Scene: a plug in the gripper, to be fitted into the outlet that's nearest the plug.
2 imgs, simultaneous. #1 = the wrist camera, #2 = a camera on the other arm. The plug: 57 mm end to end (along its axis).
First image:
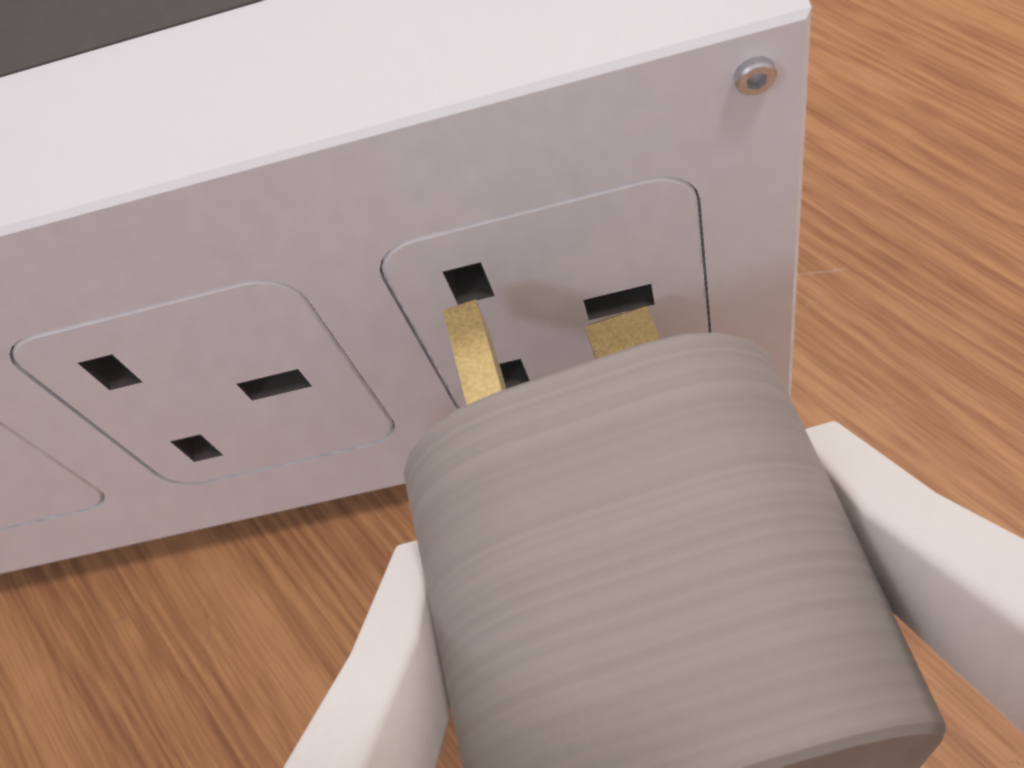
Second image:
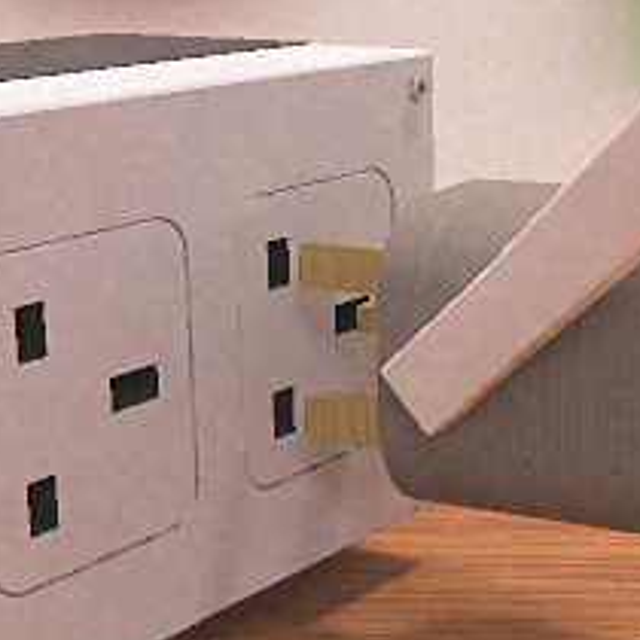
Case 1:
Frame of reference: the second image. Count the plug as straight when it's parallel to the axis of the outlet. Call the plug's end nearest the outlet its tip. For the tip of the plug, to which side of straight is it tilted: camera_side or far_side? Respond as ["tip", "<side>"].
["tip", "camera_side"]
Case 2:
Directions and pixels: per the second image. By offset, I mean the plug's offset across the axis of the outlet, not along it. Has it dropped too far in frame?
No
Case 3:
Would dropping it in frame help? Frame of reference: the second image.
Yes
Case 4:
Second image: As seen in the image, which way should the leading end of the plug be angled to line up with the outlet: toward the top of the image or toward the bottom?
top
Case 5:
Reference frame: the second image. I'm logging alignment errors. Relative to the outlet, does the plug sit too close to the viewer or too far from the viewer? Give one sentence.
It sits too close to the viewer.
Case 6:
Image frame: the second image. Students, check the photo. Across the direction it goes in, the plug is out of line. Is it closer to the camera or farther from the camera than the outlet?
Closer
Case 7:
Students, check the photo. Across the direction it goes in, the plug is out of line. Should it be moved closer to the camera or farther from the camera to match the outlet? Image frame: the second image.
Farther
